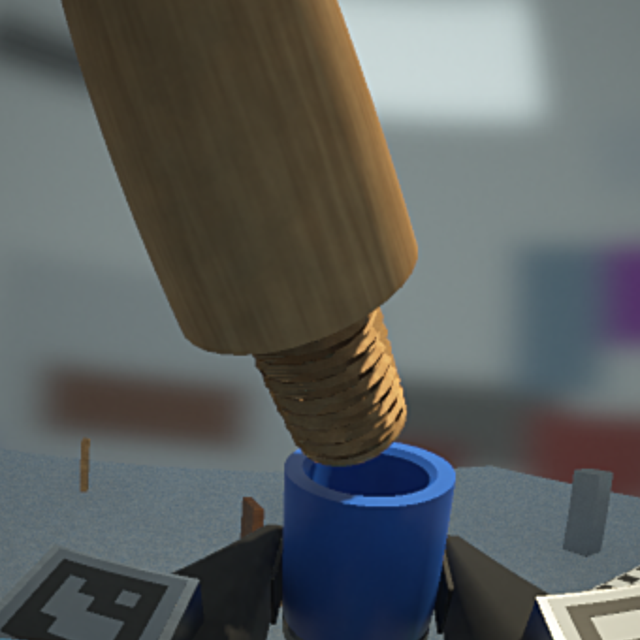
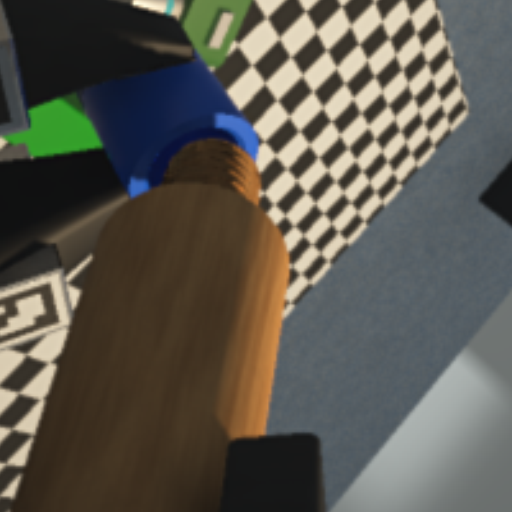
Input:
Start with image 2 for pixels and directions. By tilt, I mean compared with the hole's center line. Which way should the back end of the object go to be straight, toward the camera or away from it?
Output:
Away from the camera, by 28°.
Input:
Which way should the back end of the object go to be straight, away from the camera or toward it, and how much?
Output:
Away from the camera, 28 degrees.
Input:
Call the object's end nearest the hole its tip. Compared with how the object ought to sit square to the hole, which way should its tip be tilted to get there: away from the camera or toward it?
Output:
Toward it
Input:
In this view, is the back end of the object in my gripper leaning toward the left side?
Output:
Yes
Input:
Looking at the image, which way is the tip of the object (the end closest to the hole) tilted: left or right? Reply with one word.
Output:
right
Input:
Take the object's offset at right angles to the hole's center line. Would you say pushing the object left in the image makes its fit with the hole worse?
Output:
No
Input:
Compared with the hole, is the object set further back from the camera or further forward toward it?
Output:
Further forward
